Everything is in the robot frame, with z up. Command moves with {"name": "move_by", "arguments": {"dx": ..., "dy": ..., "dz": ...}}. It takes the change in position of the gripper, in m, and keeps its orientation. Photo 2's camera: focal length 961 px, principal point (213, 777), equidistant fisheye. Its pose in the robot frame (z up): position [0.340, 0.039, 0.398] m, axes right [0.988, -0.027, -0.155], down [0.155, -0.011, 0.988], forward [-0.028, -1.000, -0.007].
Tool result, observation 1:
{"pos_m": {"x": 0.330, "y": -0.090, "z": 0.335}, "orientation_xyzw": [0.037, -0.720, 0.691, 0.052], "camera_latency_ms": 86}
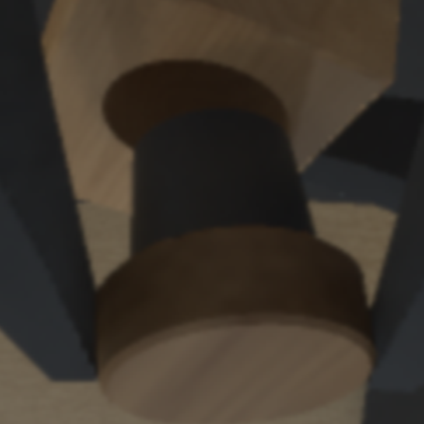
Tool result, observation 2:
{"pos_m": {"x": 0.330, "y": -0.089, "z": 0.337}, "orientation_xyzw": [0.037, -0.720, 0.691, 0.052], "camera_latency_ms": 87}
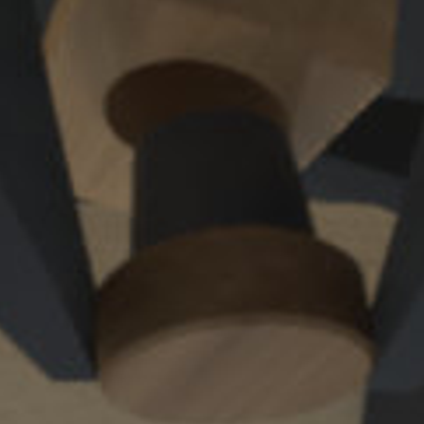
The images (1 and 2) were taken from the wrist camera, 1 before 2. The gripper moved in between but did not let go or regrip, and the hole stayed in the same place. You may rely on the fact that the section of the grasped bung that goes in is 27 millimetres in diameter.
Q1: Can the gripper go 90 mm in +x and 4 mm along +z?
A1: {"name": "move_by", "arguments": {"dx": 0.090, "dy": 0.000, "dz": 0.004}}
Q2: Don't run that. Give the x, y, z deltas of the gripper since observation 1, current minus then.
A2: {"x": 0.000, "y": 0.001, "z": 0.002}
